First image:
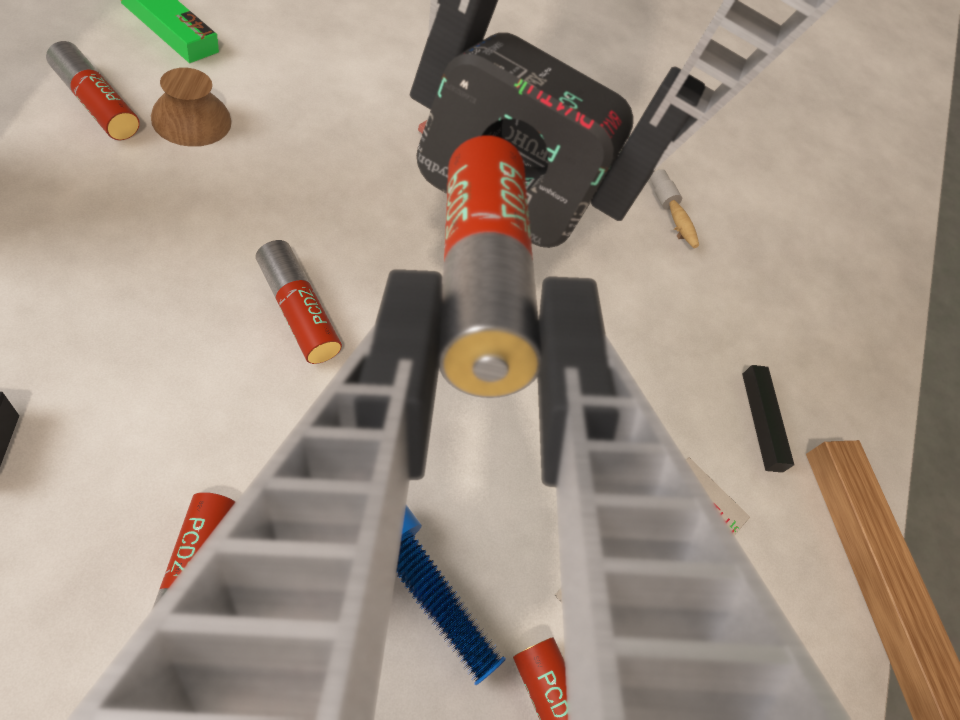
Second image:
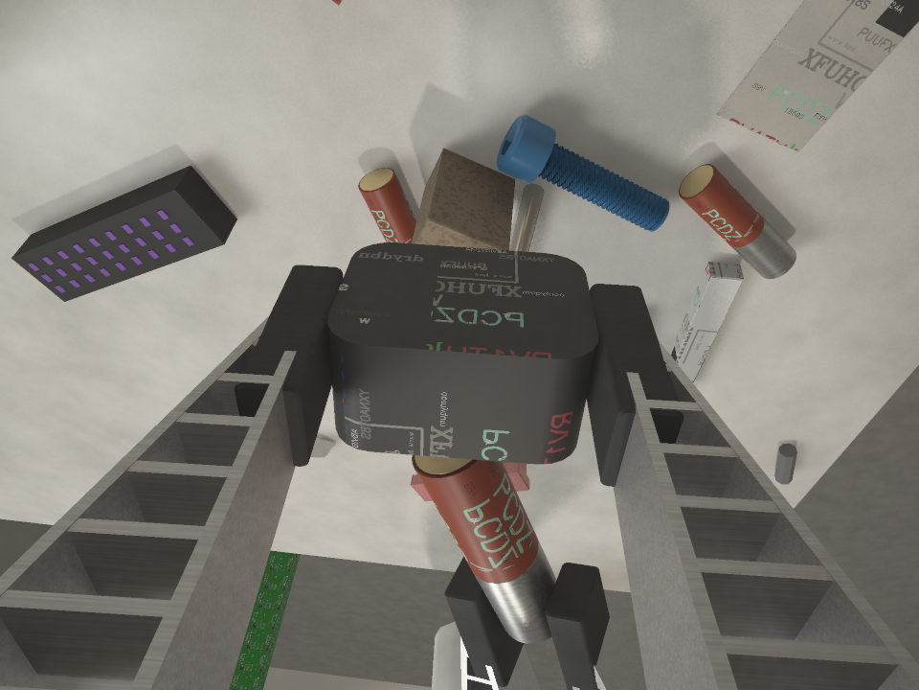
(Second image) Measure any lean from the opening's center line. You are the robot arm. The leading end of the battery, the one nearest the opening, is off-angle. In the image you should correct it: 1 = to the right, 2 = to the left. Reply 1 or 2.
1
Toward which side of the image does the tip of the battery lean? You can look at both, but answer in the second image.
Left
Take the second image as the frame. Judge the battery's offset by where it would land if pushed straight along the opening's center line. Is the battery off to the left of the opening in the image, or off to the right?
It's off to the left.
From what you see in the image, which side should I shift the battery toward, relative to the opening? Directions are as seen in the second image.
The right
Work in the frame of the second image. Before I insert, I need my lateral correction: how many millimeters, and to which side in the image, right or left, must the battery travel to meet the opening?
3 mm, right
